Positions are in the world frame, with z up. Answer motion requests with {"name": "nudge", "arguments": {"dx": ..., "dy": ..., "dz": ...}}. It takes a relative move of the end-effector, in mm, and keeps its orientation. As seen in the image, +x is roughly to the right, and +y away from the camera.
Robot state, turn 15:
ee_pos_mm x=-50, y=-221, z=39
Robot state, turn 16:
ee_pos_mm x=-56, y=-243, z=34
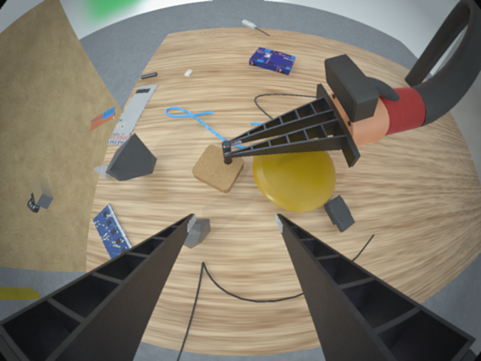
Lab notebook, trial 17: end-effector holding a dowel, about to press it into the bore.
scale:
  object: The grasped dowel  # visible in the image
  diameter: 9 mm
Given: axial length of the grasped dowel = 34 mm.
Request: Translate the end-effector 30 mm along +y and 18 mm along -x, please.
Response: {"name": "nudge", "arguments": {"dx": -18, "dy": 30, "dz": 0}}
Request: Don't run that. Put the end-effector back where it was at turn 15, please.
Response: {"name": "nudge", "arguments": {"dx": 6, "dy": 22, "dz": 5}}
